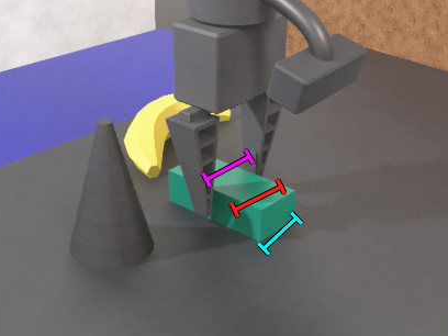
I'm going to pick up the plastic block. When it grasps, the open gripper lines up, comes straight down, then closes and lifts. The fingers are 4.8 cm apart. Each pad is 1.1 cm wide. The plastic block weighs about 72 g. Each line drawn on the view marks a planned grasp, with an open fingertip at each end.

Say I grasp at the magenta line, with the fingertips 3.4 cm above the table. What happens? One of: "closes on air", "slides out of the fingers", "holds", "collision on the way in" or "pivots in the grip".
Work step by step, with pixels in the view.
Open fingertips: (206, 179) and (249, 156)
Way in: clear.
Between the pads: nothing. They close 0.9 cm short of it.
Answer: closes on air
